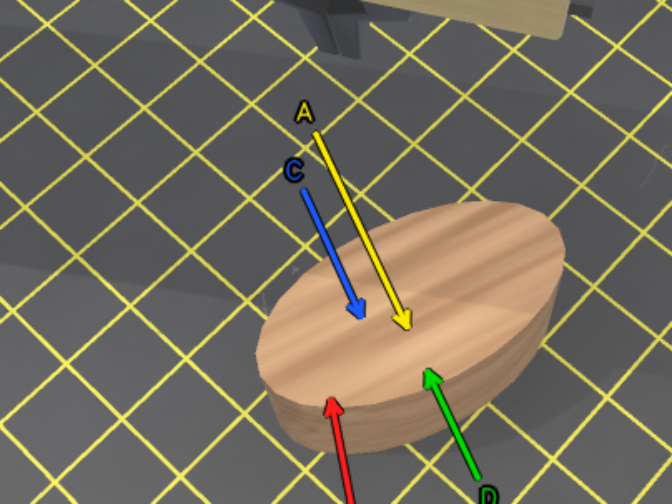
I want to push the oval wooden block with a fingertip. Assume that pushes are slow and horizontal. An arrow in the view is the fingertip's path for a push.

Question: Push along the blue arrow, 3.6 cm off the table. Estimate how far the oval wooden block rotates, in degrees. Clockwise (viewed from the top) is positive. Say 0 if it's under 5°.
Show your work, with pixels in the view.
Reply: The push goes from (303, 190) to (360, 316).
In the view, it goes mostly down.
The center of mass is at (414, 330). Projected to the push's height, it's at (414, 307).
The push's line passes left of the center of mass.
Pushing down, left of the center of mass, turns it counterclockwise.
Answer: -35
